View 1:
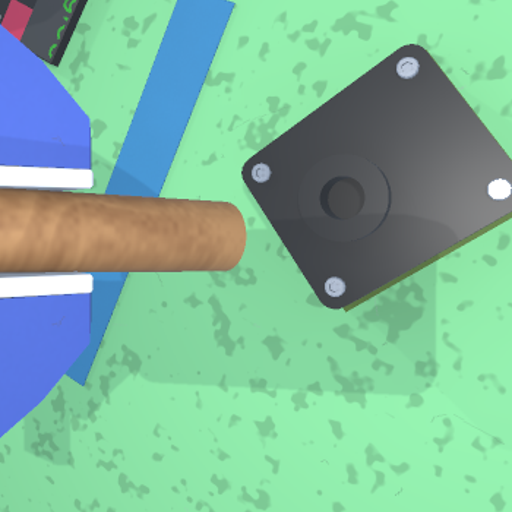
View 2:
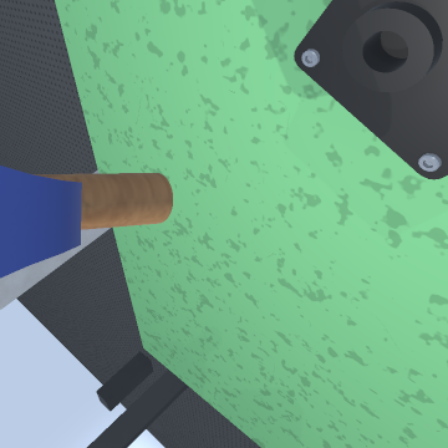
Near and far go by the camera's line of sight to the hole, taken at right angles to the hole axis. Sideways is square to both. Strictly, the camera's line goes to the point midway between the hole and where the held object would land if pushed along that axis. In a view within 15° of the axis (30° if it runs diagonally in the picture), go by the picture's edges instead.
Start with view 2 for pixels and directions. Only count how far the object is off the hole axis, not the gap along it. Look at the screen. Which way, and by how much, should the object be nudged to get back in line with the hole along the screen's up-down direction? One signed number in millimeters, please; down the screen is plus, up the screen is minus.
+5.4 mm

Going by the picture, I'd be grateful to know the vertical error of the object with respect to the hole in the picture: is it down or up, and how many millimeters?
Up, 5.4 mm

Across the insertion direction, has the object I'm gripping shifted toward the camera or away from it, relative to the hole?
It has shifted away from the camera.

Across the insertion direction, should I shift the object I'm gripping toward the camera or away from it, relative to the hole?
I should shift it toward the camera.

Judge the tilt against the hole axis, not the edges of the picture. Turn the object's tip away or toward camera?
toward

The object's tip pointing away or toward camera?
away

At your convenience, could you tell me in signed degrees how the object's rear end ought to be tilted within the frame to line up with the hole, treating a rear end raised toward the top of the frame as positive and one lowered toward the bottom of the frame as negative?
-26°

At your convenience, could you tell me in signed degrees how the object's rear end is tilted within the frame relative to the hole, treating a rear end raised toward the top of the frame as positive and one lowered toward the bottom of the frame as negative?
+26°
